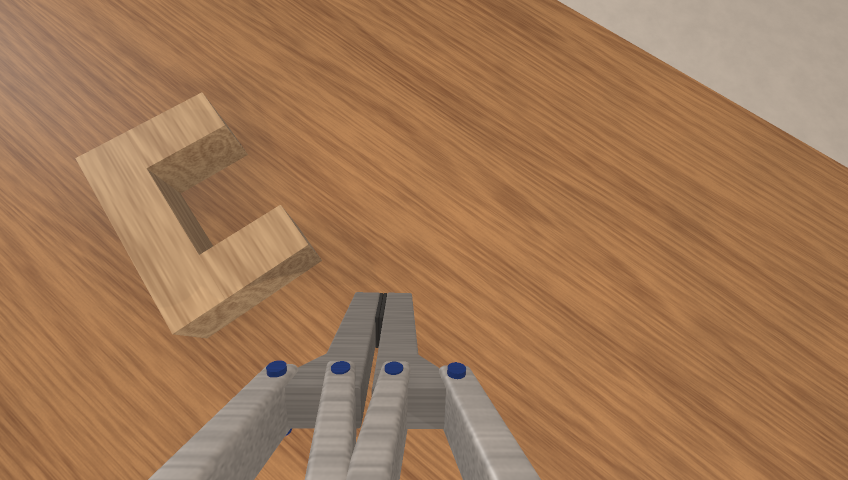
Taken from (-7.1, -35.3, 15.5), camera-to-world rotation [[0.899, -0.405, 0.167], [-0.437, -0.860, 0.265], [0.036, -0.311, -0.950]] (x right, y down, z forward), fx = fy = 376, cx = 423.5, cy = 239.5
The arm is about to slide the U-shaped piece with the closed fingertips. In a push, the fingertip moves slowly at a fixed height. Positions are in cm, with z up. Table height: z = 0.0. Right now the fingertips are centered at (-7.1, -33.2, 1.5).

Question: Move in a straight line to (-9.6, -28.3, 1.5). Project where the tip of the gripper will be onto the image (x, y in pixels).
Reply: (274, 223)

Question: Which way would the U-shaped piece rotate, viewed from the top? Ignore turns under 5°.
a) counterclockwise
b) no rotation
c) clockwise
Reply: a
